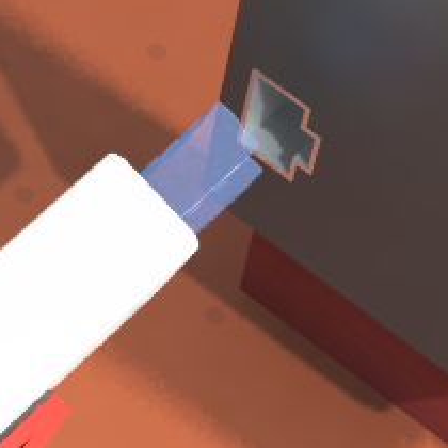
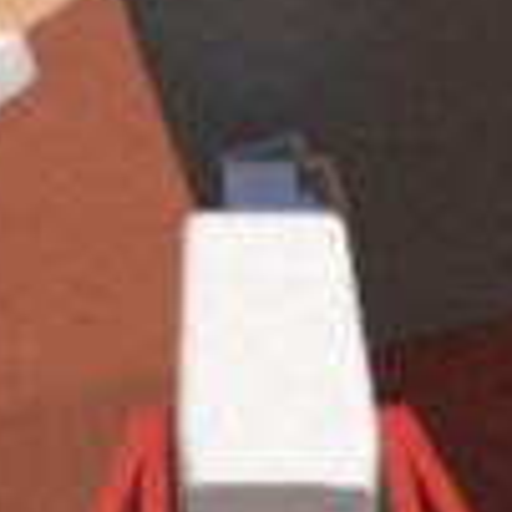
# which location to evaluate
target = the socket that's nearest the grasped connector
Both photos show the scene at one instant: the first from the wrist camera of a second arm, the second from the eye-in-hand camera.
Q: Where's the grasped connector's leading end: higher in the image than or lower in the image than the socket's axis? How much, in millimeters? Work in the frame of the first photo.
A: Higher, 2.4 mm
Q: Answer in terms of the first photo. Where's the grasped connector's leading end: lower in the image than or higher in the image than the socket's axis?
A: Higher
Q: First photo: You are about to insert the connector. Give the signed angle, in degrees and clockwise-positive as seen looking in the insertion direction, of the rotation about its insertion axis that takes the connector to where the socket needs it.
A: -18.1°
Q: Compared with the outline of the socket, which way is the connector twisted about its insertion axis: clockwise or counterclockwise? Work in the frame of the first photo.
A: It's twisted clockwise.
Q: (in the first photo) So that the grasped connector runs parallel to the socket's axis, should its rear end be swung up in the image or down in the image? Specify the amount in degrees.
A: 0.0°
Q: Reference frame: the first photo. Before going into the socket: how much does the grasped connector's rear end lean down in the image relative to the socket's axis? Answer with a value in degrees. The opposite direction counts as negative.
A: 0.0
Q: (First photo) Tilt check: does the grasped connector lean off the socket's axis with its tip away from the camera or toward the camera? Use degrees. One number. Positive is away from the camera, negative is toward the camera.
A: 0.0
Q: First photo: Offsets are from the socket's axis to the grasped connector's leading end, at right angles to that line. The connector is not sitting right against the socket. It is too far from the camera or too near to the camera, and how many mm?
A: Too near to the camera, by 2.1 mm.
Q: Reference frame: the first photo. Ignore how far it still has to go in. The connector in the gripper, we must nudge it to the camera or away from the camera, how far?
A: Away from the camera, 2.1 mm.
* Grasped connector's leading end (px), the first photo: [222, 143]
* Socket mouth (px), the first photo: [272, 125]
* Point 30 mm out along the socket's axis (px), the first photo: [102, 280]
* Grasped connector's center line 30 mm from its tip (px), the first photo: [47, 301]
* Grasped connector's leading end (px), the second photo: [259, 216]
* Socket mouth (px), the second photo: [278, 202]
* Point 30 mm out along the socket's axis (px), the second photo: [290, 352]
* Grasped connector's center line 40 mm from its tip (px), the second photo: [272, 448]
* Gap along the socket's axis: 8.0 mm
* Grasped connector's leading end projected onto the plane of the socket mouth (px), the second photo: [257, 182]
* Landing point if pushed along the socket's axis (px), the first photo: [267, 103]
